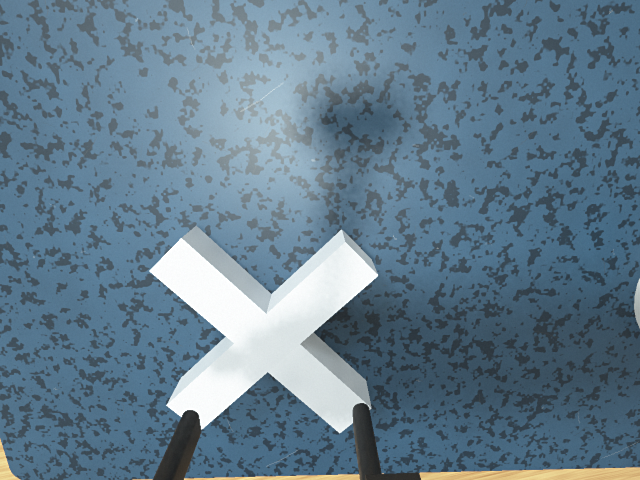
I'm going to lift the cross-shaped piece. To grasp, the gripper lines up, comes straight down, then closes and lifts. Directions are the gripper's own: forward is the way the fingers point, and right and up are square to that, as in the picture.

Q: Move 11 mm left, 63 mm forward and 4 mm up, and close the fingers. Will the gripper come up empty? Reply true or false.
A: false

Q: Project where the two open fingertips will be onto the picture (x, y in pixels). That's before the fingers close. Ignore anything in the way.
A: [211, 334] and [321, 329]

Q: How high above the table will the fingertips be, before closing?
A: 13 mm
